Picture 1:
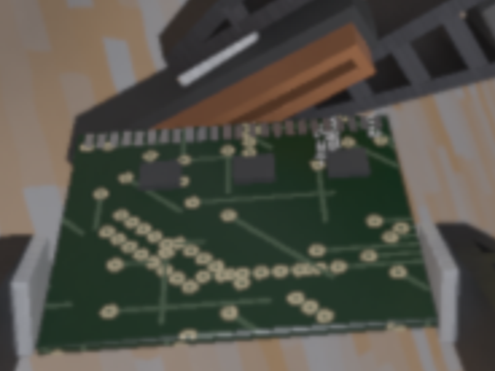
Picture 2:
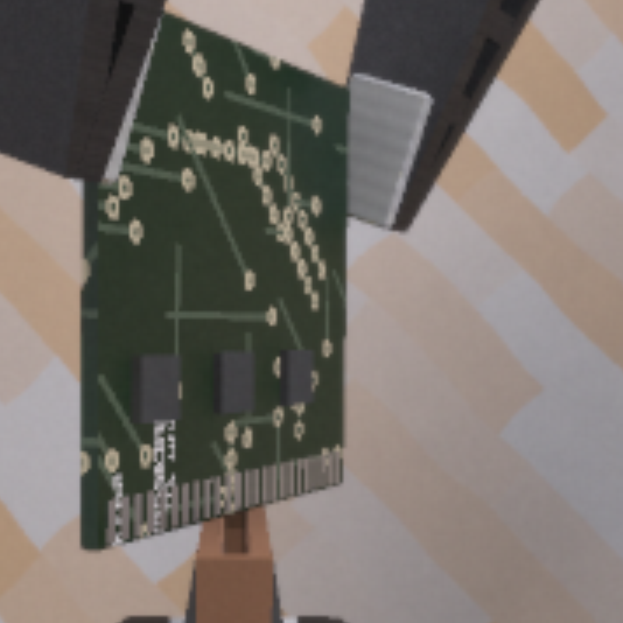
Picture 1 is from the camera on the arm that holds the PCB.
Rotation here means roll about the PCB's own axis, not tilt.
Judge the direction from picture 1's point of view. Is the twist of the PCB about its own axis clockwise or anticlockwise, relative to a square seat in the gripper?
Anticlockwise
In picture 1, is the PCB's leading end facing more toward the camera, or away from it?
Away
